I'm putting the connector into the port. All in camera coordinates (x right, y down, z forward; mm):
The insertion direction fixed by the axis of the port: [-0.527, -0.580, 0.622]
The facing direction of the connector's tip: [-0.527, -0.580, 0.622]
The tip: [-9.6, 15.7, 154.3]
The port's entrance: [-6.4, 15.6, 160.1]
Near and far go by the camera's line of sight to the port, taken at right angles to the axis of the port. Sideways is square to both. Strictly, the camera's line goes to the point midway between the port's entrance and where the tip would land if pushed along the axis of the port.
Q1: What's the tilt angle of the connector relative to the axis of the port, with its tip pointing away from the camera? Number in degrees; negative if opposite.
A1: 0
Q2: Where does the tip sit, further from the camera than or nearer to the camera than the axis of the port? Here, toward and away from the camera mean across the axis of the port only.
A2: Nearer
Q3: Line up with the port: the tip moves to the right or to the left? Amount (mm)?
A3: Right, 3.1 mm
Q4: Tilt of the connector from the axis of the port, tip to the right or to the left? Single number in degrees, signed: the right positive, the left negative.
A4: 0
